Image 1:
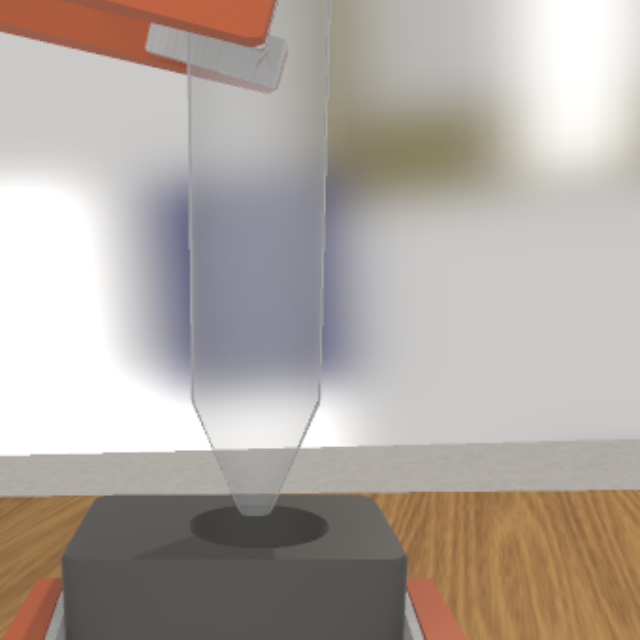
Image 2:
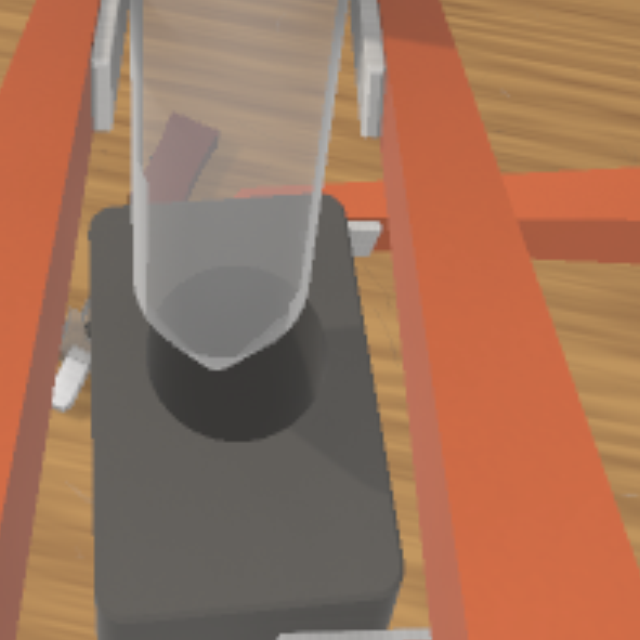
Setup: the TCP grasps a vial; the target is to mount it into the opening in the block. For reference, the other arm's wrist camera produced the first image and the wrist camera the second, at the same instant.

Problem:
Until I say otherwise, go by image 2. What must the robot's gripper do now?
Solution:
Move the vial 0.0027 m right and 0.0010 m away from the camera. Then guide it straight in.
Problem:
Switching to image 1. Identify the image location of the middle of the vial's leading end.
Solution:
(255, 511)
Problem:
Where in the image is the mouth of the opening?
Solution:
(258, 524)
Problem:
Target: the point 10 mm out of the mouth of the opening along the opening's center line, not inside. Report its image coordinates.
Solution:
(259, 470)
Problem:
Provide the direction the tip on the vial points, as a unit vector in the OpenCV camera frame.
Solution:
[0.00, 0.97, 0.24]
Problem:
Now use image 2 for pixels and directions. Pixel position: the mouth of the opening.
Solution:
(236, 349)
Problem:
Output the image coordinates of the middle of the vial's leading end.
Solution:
(216, 349)
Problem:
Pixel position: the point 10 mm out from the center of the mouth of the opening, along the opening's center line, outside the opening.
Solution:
(239, 312)
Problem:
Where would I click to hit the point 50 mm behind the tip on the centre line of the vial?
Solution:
(230, 136)
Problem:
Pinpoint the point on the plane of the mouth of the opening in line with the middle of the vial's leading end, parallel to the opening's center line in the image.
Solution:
(216, 355)
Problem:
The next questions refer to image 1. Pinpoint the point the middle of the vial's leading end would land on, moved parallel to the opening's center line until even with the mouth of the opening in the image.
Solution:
(255, 519)
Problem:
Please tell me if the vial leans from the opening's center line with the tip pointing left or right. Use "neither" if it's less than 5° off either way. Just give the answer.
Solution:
neither
